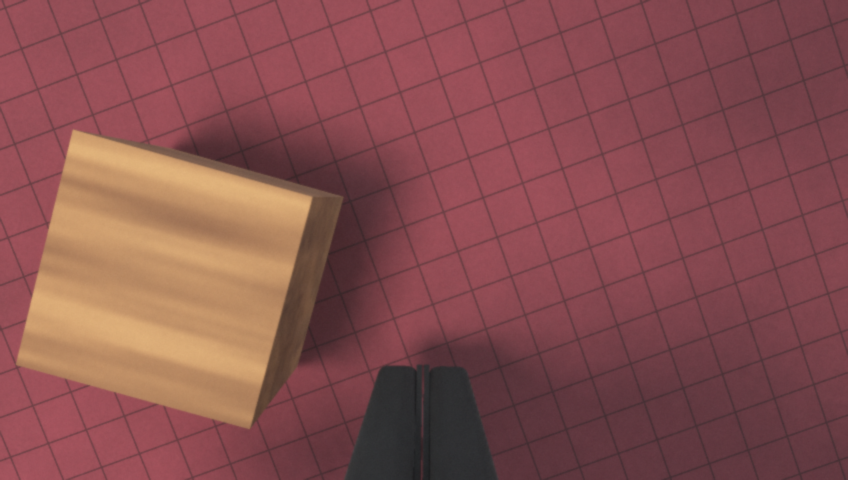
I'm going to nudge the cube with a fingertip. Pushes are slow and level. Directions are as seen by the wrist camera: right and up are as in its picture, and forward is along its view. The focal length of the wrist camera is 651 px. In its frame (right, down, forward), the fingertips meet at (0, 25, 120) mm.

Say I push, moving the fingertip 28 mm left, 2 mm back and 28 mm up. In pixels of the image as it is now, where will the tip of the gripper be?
(269, 223)

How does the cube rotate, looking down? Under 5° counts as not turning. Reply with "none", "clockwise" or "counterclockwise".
counterclockwise

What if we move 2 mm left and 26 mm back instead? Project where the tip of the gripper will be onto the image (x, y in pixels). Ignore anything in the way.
(407, 415)
